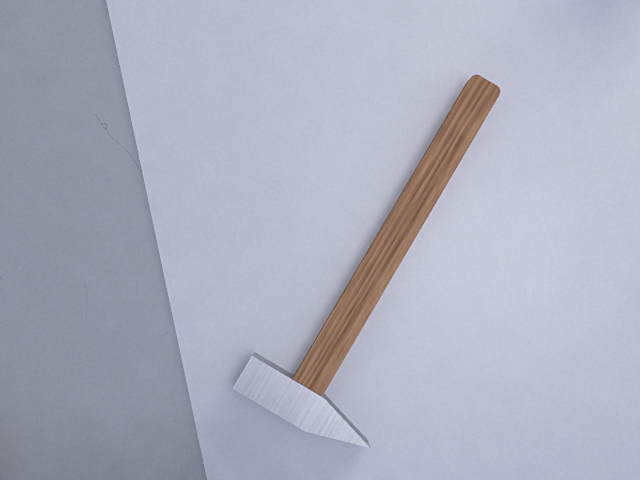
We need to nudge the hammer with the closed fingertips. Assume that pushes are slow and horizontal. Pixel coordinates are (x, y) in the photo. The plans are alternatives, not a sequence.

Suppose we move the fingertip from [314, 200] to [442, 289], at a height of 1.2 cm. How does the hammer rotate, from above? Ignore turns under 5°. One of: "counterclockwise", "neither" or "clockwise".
clockwise

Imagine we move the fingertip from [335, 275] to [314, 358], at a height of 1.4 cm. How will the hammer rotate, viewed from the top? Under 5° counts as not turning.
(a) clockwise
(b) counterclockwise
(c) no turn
a

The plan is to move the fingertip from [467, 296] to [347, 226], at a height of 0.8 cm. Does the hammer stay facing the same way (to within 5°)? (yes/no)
no

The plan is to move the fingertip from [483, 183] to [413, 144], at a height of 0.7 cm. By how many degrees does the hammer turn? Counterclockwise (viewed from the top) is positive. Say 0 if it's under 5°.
15

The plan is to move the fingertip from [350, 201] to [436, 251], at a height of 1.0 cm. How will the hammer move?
It slides, and turns clockwise by about 20° (seen from above).

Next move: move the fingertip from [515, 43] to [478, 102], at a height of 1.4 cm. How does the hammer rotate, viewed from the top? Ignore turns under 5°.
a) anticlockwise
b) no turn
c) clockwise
b

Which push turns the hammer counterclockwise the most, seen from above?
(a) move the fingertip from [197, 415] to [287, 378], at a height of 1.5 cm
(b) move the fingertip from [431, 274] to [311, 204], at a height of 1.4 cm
(b)

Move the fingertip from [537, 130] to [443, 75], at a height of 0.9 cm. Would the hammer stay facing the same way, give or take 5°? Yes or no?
No

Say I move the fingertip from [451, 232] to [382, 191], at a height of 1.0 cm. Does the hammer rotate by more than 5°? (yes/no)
yes

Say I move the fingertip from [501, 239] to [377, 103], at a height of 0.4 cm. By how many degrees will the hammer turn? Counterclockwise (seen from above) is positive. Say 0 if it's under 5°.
25
